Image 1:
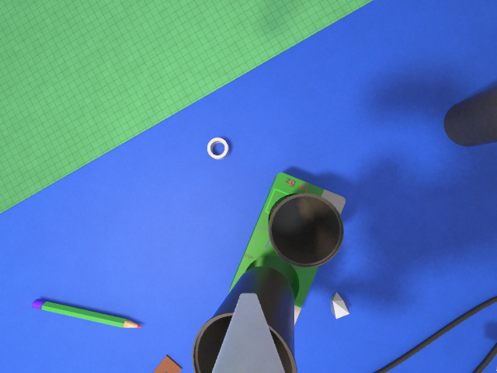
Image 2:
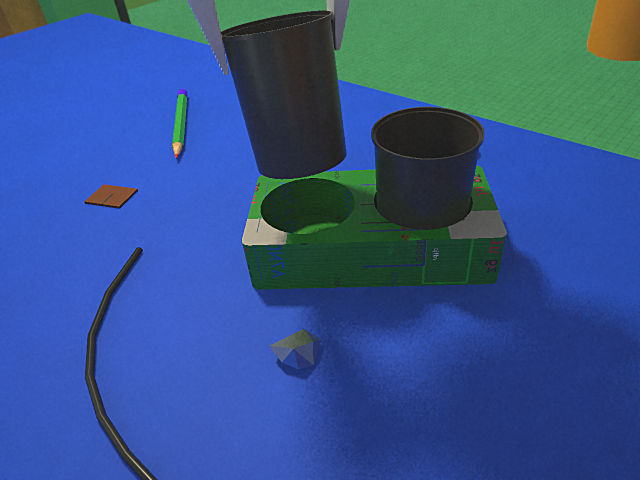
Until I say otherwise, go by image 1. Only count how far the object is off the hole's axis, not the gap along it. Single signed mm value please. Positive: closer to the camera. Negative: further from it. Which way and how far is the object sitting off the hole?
2.0
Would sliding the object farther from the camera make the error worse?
No
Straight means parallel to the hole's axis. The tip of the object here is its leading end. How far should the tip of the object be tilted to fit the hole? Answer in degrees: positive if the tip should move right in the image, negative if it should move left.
-10.1°
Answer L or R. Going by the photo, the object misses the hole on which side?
L
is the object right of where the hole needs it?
no
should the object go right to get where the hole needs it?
yes
